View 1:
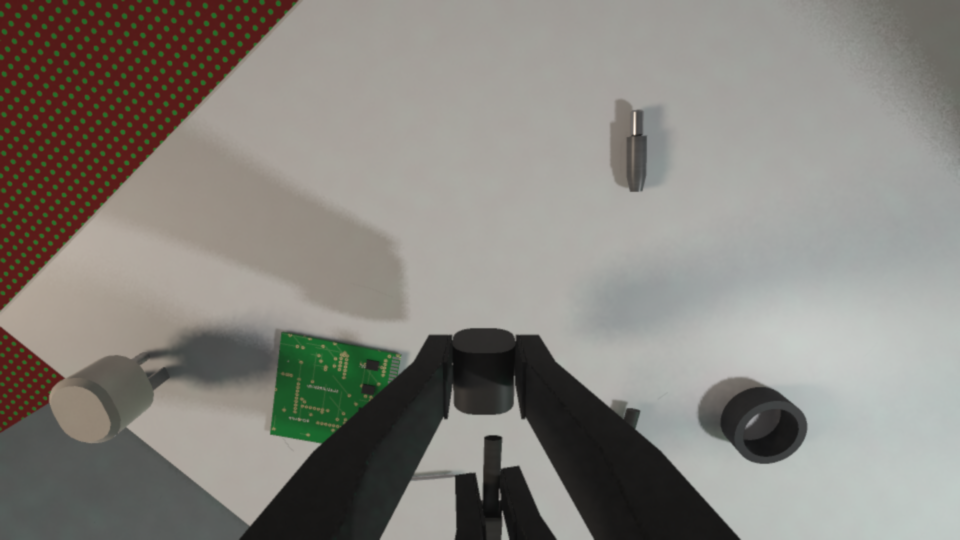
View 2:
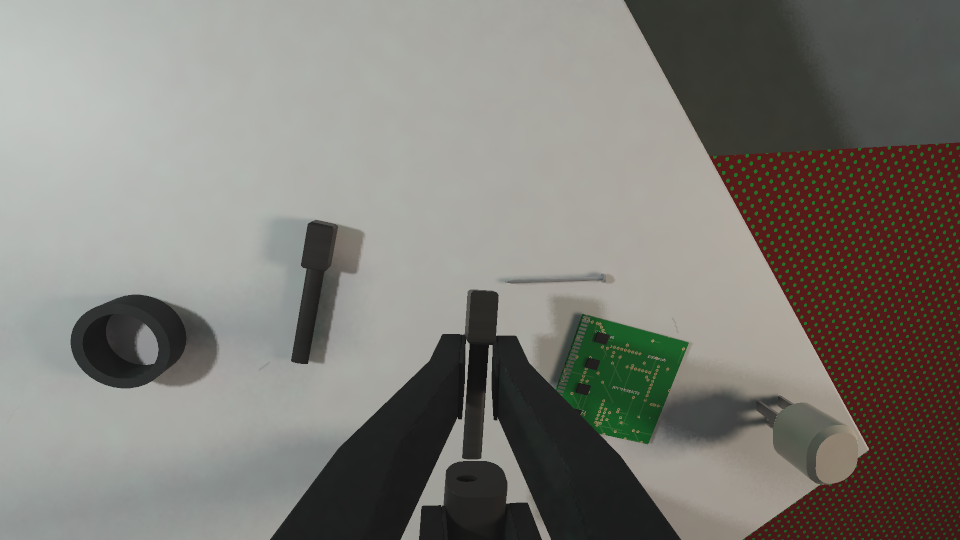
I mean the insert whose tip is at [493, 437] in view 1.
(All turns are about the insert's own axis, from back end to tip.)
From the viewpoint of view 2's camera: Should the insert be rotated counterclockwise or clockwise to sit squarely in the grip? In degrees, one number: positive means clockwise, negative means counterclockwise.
8
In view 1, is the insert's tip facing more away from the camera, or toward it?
Toward
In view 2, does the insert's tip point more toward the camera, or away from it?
Away
